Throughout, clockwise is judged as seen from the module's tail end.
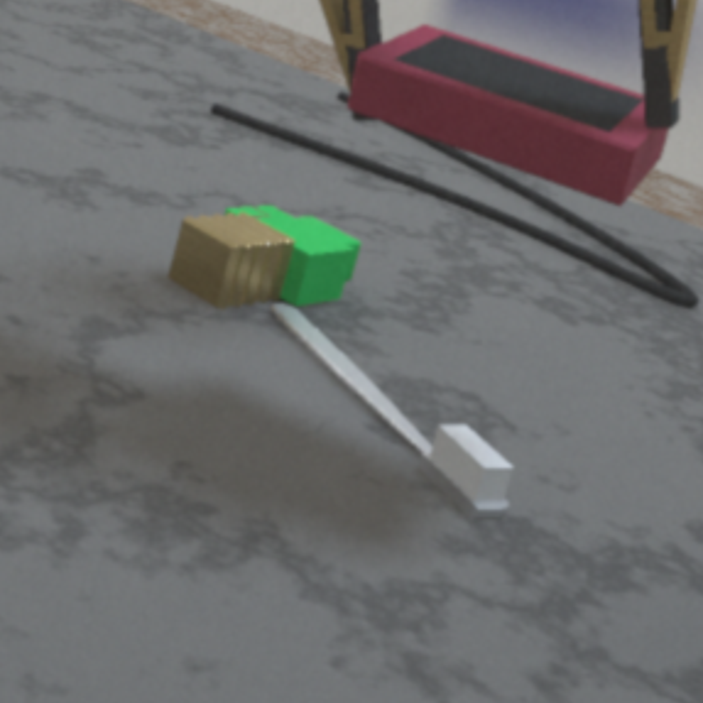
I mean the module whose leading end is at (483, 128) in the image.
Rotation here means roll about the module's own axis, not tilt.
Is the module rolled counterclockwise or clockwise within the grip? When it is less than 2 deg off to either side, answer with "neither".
counterclockwise
